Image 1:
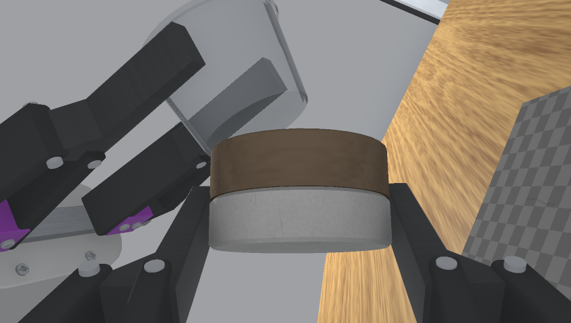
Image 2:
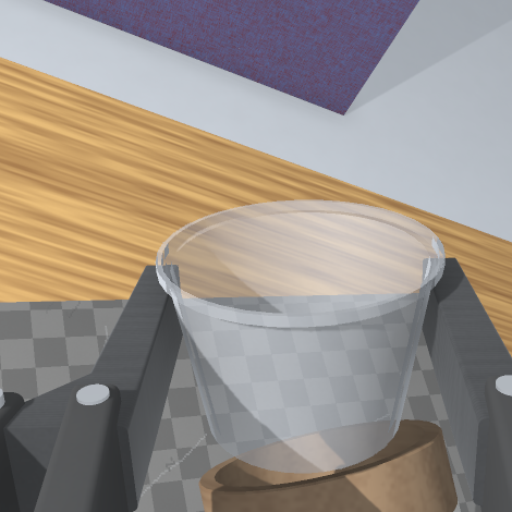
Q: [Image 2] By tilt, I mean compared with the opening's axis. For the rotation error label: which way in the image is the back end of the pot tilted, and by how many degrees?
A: Right, 9°
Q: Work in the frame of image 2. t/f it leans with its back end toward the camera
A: true
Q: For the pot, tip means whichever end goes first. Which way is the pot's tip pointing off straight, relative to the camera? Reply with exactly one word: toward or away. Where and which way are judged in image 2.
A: away
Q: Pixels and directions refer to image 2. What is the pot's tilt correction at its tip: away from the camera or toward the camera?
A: The tip needs 27° toward the camera.
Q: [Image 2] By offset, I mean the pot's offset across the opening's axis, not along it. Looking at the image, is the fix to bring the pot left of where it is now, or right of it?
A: The fix is to bring it right.
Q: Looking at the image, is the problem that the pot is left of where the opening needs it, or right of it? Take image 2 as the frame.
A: It's left of it.
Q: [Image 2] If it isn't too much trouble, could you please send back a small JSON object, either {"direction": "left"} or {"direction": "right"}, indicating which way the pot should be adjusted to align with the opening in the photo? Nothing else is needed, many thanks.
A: {"direction": "right"}
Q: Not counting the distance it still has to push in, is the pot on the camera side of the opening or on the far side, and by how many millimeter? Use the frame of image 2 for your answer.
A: On the camera side, 15.7 mm.
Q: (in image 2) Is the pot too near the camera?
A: Yes
